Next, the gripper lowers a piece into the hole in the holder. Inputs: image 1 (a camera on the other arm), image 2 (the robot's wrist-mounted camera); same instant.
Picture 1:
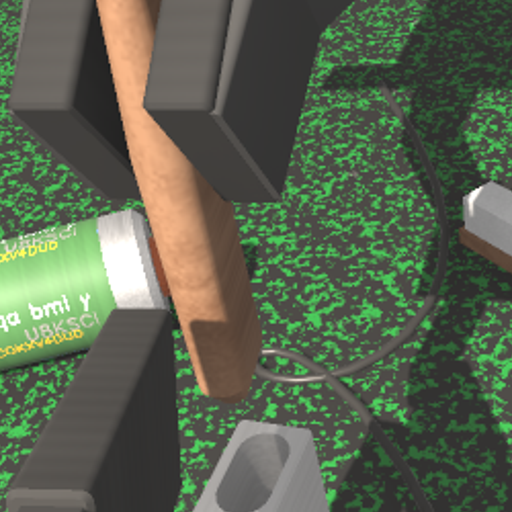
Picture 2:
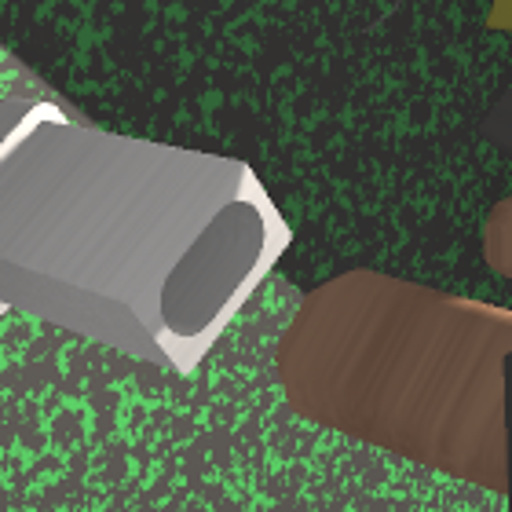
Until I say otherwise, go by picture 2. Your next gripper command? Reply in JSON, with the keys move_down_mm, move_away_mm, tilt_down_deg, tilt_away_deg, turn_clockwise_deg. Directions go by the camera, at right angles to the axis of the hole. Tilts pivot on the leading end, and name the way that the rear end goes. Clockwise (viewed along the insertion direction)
{"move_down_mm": -3.4, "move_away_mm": 1.1, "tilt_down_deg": -1, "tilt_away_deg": 1, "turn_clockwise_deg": 10}
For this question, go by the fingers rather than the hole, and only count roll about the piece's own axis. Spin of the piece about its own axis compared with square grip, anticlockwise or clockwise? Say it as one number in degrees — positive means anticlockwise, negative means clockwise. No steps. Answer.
6
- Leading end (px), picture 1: (236, 381)
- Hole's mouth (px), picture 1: (253, 472)
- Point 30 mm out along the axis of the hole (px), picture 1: (207, 317)
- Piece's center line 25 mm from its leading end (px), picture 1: (197, 232)
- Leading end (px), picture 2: (303, 332)
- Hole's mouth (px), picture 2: (213, 268)
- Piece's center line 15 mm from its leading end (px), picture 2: (425, 374)
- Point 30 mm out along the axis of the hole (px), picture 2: (443, 335)
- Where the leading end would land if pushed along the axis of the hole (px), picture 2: (196, 298)
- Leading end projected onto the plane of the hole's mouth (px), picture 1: (257, 454)
